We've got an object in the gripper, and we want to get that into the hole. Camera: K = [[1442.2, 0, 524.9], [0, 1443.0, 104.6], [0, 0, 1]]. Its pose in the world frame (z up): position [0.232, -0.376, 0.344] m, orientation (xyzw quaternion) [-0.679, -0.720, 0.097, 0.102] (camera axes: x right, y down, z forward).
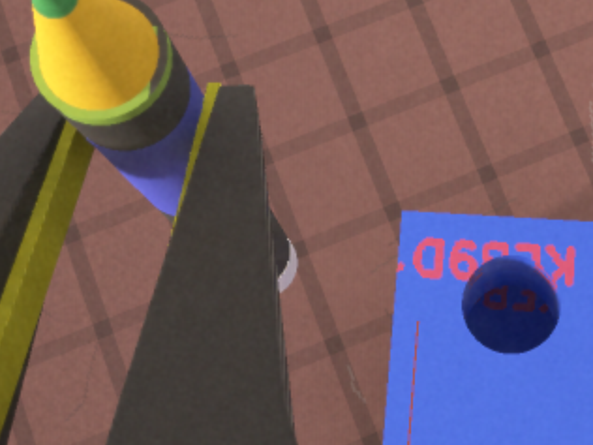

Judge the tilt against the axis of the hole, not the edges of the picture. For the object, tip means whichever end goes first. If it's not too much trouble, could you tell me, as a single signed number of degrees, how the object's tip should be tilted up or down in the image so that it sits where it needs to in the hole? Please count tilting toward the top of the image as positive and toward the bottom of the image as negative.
-2°
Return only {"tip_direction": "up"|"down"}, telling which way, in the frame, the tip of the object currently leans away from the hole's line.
{"tip_direction": "up"}
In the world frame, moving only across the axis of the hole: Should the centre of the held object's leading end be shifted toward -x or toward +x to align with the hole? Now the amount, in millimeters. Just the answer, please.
1.8 mm -x
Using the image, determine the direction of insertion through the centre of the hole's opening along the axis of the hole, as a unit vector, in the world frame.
[0.00, 0.00, -1.00]
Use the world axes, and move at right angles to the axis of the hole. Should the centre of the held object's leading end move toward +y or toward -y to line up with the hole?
+y
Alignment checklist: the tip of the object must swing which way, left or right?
right
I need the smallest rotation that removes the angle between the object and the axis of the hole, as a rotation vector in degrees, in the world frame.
[3, -2, 0]
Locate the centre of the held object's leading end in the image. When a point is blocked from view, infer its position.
(263, 264)
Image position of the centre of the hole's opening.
(511, 304)
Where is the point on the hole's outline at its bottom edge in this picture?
(511, 354)
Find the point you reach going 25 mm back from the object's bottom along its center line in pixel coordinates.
(241, 235)
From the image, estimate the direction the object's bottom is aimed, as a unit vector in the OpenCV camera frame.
[-0.07, 0.25, 0.97]
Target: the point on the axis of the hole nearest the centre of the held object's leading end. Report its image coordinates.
(513, 266)
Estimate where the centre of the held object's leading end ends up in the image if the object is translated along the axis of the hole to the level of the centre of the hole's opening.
(298, 302)
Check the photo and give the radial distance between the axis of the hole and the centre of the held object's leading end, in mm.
34.6
